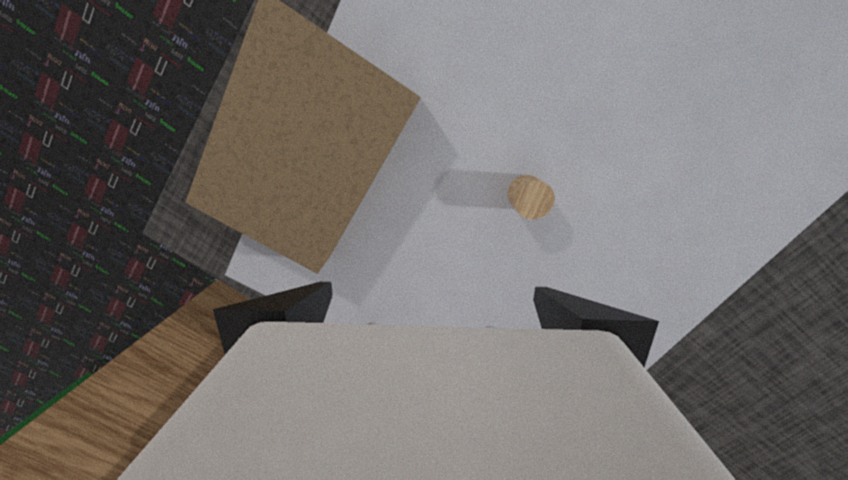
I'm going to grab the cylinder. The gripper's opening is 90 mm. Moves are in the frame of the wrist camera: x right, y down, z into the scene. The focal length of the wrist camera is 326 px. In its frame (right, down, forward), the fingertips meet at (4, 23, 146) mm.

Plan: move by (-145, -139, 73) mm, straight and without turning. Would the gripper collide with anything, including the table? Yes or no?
Yes
